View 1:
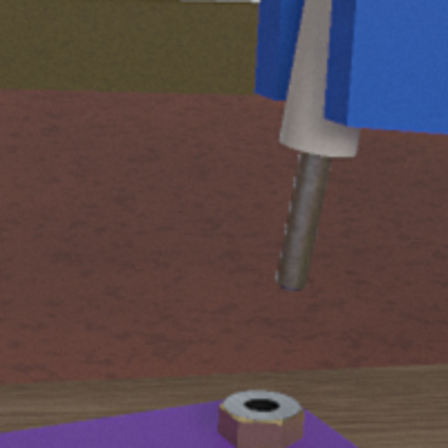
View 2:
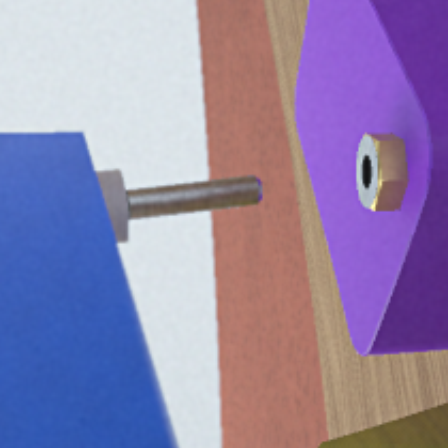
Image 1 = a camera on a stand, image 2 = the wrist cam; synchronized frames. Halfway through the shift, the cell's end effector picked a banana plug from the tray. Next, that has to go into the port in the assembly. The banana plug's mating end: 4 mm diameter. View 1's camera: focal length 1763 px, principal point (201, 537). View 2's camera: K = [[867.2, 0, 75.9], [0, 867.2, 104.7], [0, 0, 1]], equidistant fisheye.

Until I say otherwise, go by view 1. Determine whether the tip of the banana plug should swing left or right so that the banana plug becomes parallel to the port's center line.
Right
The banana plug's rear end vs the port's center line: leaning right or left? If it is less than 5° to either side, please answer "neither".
Right
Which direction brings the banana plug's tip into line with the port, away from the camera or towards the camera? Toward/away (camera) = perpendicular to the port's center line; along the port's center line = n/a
Towards
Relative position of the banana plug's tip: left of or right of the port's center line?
Right
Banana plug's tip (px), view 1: (290, 288)
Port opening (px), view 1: (261, 405)
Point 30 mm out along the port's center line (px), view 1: (275, 176)
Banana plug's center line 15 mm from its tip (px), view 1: (313, 170)
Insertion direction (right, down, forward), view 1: [-0.04, 0.89, 0.45]
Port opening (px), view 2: (367, 171)
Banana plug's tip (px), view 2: (259, 189)
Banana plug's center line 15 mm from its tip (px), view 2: (146, 202)
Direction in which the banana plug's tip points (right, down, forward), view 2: [0.99, -0.10, 0.07]
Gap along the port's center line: 15.5 mm
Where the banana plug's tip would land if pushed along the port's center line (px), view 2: (372, 187)
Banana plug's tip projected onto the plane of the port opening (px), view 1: (282, 402)
